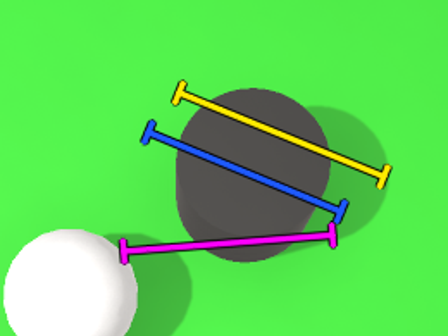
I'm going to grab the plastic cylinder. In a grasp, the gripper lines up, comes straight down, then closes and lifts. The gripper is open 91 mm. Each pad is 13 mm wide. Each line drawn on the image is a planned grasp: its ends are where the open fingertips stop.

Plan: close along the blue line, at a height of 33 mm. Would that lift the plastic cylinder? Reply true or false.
true
